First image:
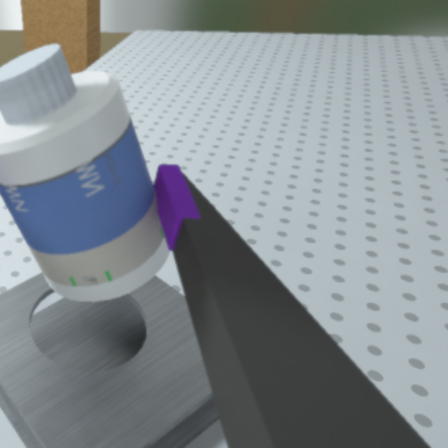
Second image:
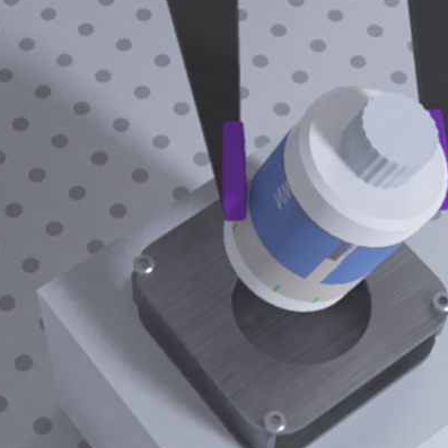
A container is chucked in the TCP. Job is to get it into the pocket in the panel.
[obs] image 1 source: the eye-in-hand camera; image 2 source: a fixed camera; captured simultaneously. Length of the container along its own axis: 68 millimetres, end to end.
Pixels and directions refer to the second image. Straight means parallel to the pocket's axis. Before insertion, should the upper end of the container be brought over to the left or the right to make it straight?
left

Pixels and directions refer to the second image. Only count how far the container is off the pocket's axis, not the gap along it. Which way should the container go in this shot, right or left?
It should go right.
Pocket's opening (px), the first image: (86, 320)
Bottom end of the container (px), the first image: (106, 258)
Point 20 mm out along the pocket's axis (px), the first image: (86, 283)
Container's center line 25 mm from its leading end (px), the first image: (80, 197)
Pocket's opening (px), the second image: (301, 300)
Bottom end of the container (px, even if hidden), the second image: (288, 247)
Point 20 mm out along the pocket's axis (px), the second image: (307, 270)
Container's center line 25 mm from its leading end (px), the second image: (325, 208)
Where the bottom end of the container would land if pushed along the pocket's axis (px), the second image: (280, 298)
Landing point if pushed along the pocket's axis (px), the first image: (104, 322)

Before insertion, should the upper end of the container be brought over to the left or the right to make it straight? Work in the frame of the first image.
right

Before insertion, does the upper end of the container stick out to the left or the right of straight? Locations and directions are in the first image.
left

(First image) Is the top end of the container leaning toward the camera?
No

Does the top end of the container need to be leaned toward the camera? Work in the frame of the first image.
Yes
